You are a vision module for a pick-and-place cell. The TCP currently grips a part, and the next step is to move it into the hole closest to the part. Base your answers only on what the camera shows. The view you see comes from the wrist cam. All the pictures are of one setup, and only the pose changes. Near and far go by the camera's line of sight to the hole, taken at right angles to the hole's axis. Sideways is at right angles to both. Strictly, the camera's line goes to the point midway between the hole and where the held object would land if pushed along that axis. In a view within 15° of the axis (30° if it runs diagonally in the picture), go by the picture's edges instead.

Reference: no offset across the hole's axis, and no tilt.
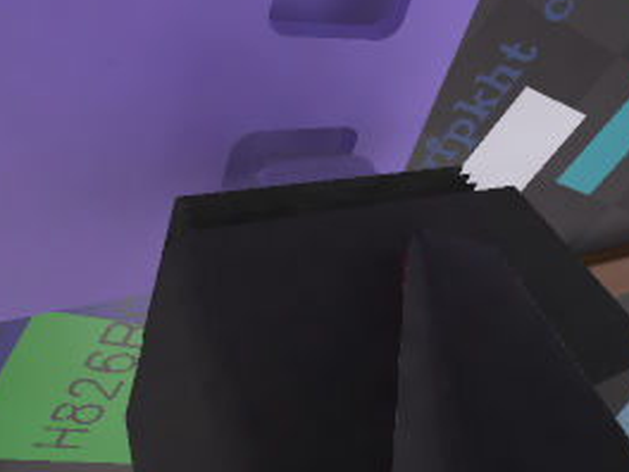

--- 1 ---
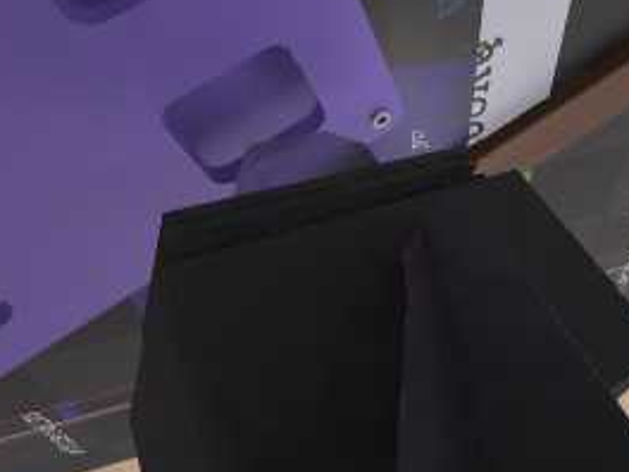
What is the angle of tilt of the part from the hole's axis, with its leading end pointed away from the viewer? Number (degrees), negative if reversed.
-7

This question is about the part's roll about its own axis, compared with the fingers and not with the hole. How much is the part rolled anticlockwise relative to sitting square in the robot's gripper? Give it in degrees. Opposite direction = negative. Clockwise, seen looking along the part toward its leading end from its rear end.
4

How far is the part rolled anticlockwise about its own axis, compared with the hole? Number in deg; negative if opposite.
-35

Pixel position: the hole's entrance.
(250,118)

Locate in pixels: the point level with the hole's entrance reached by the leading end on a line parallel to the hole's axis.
(264,135)

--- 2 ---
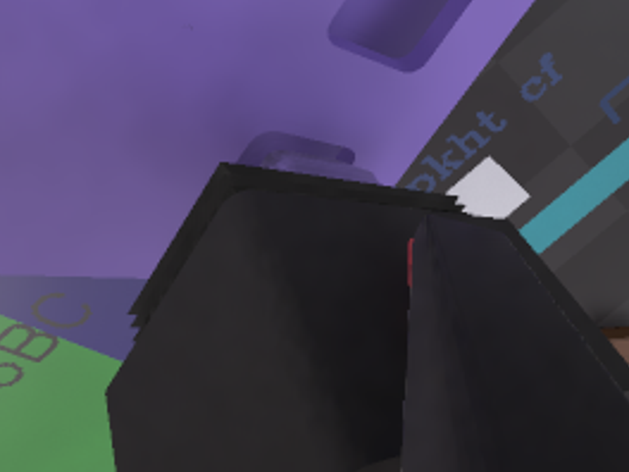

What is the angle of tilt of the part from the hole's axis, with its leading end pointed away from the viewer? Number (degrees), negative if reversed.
0

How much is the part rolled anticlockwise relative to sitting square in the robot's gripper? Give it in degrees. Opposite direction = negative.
-16

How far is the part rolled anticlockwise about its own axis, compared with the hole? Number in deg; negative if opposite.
2

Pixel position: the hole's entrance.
(280,189)

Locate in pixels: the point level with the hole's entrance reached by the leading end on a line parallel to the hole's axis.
(281,178)

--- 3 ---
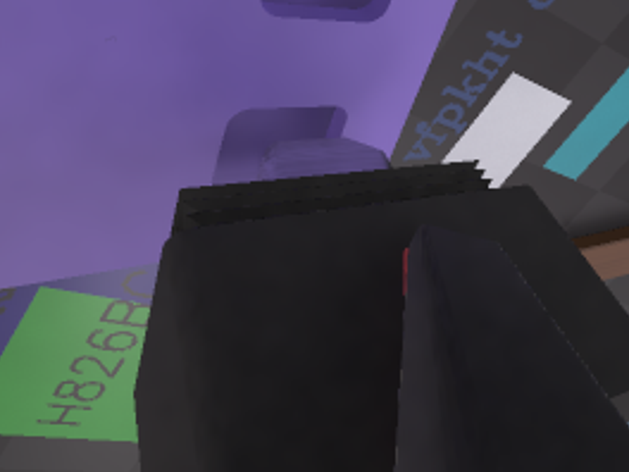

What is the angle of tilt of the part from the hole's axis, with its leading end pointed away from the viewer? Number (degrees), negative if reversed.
-1

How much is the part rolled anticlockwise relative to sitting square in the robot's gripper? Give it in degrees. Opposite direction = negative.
3

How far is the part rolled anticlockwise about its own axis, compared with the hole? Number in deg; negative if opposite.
3

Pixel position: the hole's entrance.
(278,158)

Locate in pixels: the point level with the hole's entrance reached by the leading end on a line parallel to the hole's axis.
(287,145)

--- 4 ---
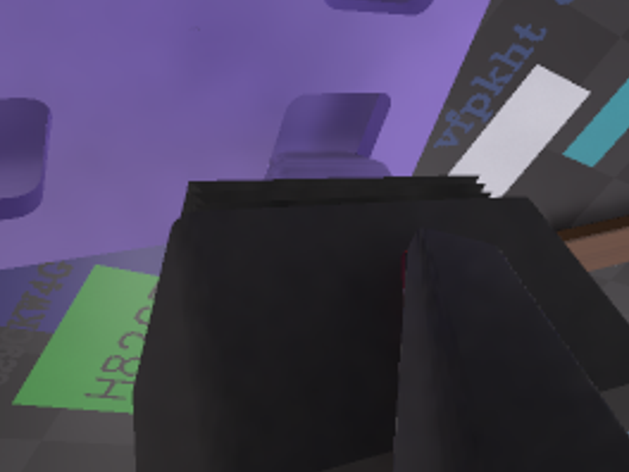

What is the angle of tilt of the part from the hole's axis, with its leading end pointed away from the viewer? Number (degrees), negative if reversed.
5

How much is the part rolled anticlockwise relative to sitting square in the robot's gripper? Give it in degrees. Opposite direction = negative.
0

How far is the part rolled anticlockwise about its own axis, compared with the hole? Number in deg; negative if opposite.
0

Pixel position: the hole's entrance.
(329,140)

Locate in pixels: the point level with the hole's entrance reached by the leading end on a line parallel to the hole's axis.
(284,146)

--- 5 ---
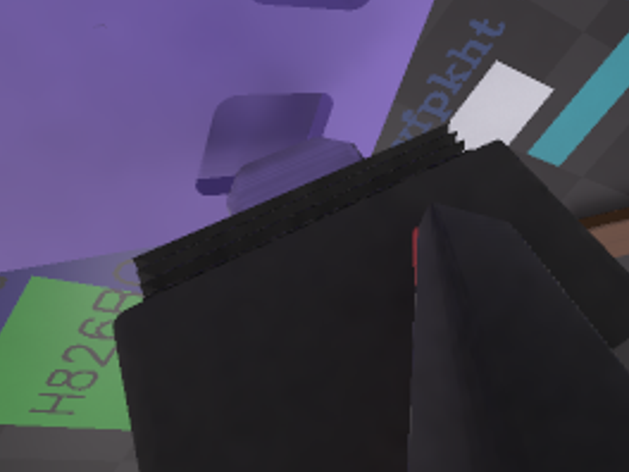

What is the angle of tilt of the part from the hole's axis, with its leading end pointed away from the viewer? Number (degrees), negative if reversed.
0

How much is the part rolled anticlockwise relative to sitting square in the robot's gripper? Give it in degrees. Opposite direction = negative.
23

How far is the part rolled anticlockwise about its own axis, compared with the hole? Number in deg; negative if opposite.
23

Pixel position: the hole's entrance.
(266,144)

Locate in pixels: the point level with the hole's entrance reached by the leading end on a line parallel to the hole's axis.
(263,138)

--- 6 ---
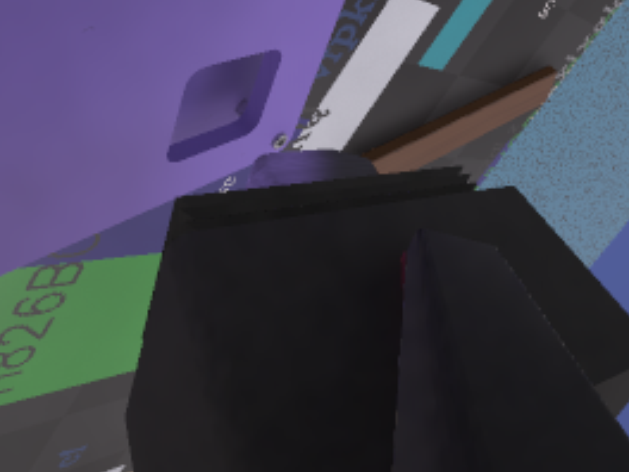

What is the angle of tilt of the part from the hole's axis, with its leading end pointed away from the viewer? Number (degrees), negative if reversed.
18

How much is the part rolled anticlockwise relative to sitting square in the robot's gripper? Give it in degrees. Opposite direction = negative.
0

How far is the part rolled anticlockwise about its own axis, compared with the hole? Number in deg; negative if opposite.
0

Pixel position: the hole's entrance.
(226,104)

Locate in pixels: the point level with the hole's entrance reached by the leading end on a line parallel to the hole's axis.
(206,105)

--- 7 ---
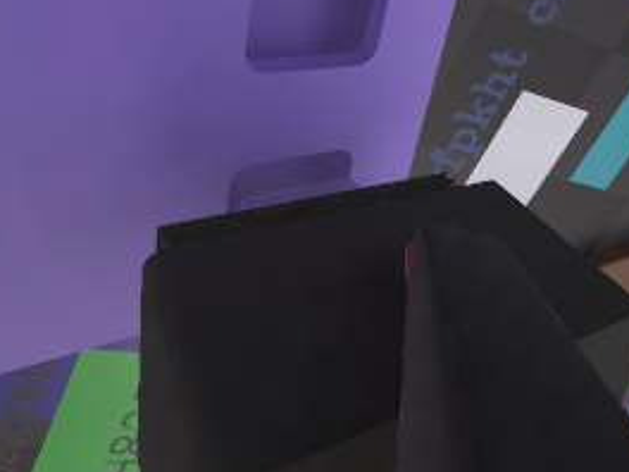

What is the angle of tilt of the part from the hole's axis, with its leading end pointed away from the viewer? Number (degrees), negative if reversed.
6

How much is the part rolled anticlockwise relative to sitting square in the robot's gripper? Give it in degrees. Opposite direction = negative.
6

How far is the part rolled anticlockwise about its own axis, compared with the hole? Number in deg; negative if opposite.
0

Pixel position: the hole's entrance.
(288,208)

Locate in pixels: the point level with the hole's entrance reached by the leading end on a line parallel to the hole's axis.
(278,210)
